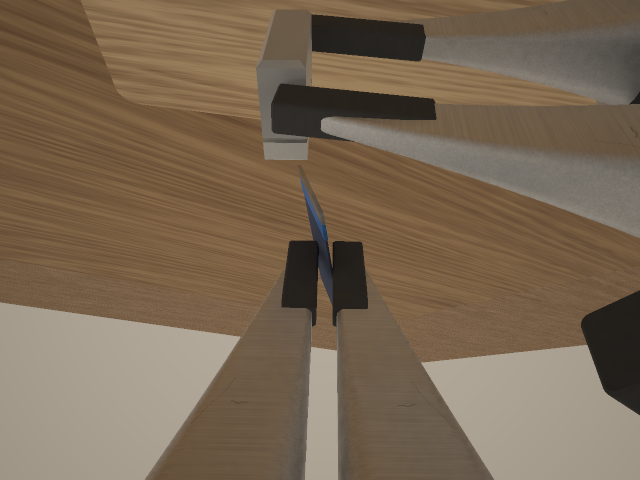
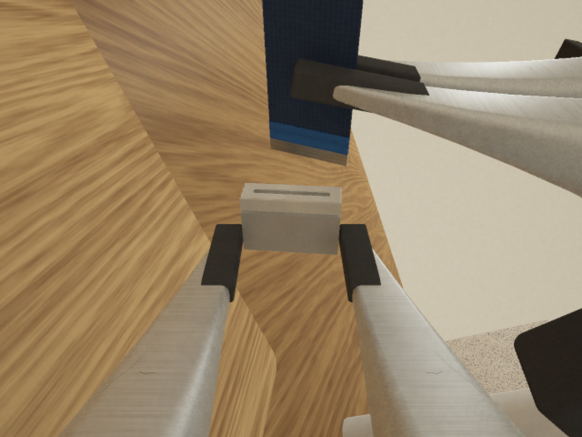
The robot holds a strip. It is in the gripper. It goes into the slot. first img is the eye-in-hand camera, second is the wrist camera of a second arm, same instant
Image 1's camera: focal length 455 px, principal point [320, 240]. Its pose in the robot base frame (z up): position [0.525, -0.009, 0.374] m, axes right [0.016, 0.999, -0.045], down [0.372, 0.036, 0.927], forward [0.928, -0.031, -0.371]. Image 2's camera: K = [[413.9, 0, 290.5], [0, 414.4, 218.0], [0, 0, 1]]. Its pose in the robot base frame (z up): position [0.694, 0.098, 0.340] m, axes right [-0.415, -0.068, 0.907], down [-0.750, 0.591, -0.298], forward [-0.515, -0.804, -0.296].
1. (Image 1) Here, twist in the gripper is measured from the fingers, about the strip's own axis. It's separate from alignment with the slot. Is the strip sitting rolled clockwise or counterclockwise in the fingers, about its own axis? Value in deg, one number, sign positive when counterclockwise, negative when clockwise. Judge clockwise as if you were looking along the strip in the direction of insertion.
-17
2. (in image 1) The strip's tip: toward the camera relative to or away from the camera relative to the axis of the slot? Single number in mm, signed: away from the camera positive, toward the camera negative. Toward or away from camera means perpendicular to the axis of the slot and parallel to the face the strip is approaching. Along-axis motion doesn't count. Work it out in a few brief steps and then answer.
Image 1: leading end at [309, 187], slot at [290, 124]
Image 2: leading end at [308, 156], slot at [291, 192]
Let g be the gap along the axis, d the offset away from image 1's camera, and s the offset to the right in image 1
s ≈ 4.7 mm
In image 1 it looks 17.6 mm out along the axis: 0.87 g - 0.49 d + 0.01 s = 17.6
In image 2 it looks 5.2 mm across the axis (right is positive): -0.99 d - 0.16 s = 5.2
Solving: g = 16.8 mm, d = -6.0 mm
=> -6.0
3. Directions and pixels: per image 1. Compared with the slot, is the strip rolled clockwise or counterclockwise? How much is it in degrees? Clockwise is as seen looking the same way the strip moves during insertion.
17° clockwise
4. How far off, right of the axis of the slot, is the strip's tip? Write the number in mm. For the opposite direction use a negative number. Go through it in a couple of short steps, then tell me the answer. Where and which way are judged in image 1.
Leading end at [309, 187], slot at [290, 124]
Gap along the axis ≈ 16.7 mm
Pushed straight in, it lands at [308, 136]
Its miss has a component of 17.6 px right
Scale that way ≈ 3.78 px/mm
Offset = 17.6 / 3.78 = 4.7 mm
=> 4.7
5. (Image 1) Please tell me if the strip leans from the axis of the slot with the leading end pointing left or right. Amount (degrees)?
8° left
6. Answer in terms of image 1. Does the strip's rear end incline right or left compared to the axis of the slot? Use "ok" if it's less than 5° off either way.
Right
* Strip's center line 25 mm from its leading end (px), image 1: [321, 249]
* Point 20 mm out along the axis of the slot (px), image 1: [293, 184]
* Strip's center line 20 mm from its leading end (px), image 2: [309, 96]
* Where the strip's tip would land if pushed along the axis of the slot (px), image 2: [307, 201]
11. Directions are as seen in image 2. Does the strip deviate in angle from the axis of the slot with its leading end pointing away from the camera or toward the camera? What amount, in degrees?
8° away
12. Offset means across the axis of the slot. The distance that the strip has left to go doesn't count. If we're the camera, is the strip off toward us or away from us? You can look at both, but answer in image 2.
toward us
